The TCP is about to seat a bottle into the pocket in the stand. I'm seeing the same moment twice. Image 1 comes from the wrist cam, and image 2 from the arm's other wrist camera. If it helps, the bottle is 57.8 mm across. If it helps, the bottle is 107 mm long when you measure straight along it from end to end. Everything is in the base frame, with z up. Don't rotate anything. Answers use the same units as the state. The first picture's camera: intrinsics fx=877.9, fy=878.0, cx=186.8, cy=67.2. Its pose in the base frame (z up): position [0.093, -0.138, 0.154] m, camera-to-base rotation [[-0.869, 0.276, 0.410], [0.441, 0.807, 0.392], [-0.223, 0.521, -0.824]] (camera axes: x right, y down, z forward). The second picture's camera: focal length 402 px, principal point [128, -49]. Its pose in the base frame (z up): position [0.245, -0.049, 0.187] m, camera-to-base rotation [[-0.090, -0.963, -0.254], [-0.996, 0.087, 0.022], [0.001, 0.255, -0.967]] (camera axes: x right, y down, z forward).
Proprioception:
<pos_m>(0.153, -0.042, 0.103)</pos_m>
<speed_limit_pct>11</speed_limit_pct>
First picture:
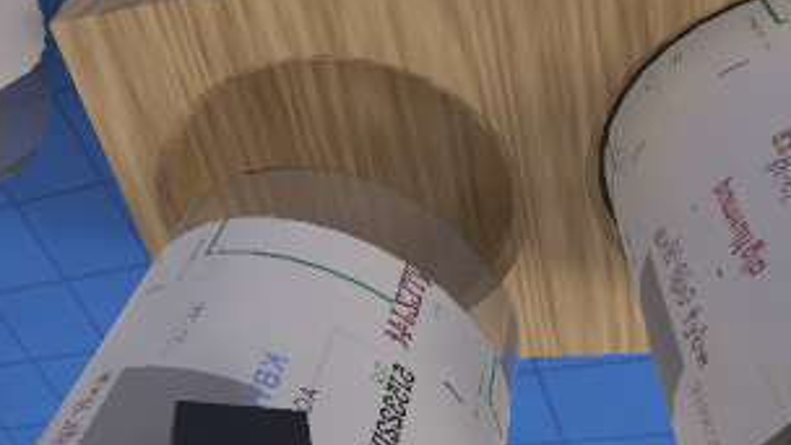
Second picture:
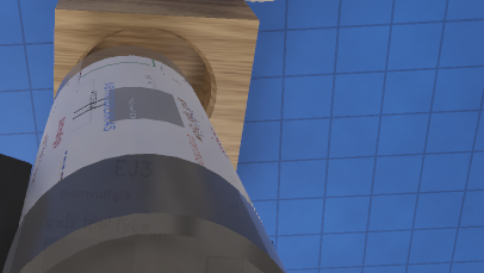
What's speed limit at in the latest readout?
11%
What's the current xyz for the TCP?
(0.153, -0.042, 0.103)
